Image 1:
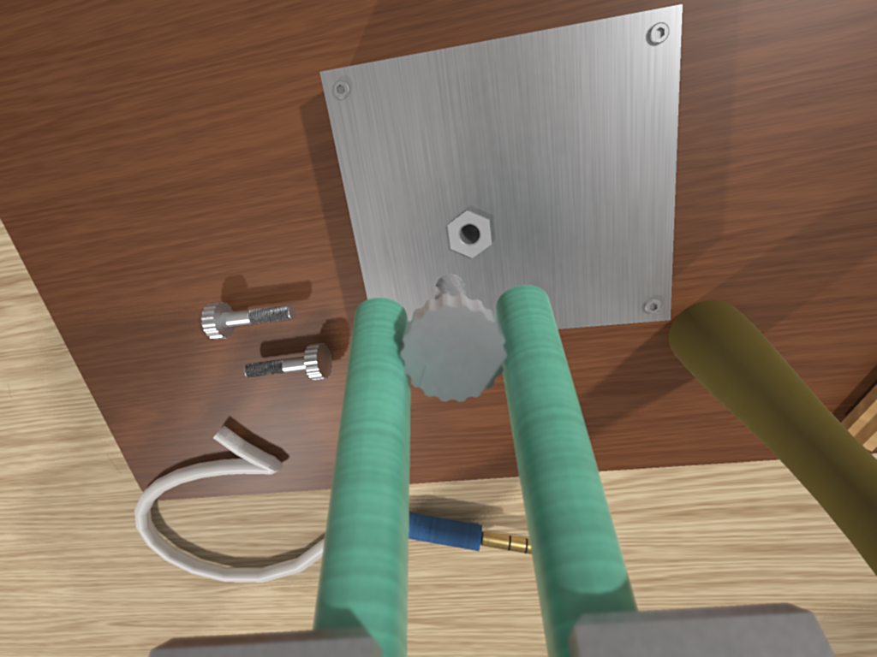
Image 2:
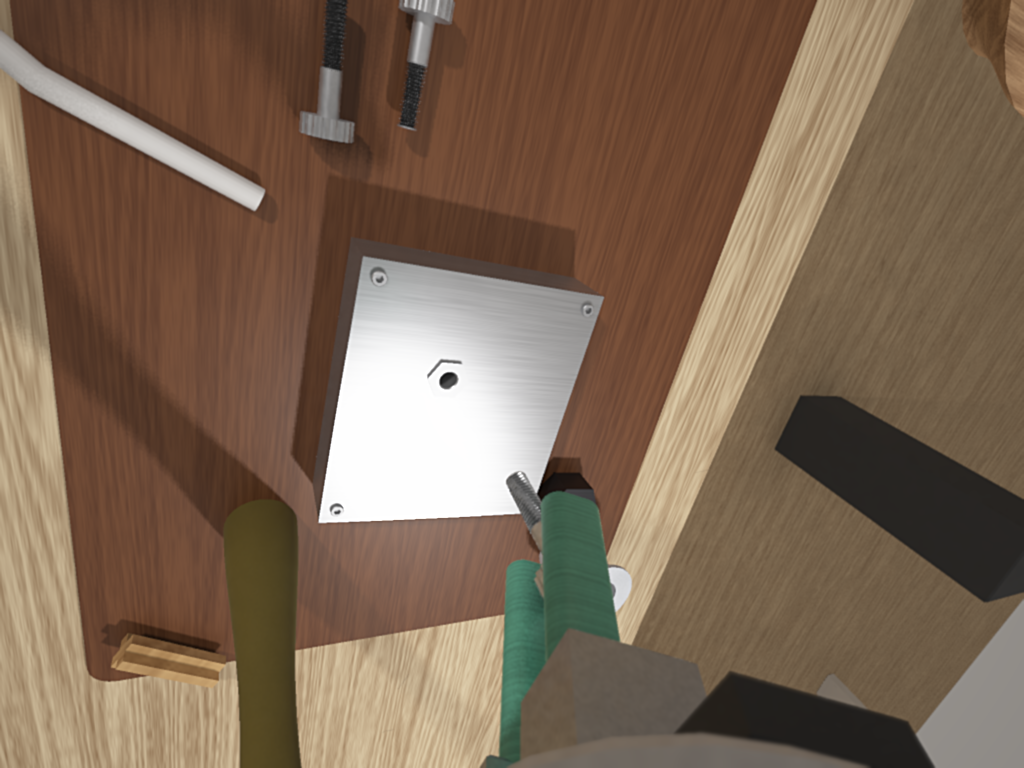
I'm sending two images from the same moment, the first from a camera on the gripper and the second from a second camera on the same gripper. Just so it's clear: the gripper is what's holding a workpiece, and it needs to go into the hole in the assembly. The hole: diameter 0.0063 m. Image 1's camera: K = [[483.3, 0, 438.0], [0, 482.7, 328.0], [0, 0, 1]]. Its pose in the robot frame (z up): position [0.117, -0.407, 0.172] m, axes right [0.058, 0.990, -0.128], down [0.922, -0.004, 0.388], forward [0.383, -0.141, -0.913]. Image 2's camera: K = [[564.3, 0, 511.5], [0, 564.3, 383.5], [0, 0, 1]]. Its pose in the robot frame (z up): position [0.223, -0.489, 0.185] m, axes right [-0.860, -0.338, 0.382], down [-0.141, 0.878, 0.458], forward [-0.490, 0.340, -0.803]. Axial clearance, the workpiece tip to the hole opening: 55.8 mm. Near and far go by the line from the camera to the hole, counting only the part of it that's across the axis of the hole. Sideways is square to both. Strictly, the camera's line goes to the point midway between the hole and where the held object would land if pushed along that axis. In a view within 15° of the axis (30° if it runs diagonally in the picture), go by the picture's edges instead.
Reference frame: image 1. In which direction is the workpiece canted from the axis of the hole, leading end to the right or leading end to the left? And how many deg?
7 degrees left
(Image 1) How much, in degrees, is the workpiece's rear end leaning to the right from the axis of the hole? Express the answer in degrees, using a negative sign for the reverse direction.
7
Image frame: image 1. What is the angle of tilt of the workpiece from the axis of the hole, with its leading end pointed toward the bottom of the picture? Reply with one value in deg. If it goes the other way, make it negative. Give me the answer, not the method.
3
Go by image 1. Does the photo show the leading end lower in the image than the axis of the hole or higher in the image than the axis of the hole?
higher
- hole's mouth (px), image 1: [469, 234]
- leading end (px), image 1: [450, 287]
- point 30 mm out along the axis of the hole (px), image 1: [461, 259]
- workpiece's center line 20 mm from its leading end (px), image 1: [451, 321]
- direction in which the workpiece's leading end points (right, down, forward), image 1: [0.01, -0.35, 0.94]
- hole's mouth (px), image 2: [448, 380]
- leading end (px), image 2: [515, 479]
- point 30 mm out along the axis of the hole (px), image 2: [478, 426]
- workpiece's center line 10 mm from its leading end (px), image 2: [530, 507]
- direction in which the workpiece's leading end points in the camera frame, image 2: [-0.37, -0.57, 0.74]
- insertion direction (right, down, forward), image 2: [-0.38, -0.46, 0.80]
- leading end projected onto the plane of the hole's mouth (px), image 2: [451, 381]
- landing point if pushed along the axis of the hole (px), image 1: [469, 231]
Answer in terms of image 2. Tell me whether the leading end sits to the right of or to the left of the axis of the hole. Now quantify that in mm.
0.8 mm right
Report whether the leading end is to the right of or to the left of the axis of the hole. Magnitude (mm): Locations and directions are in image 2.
0.8 mm right
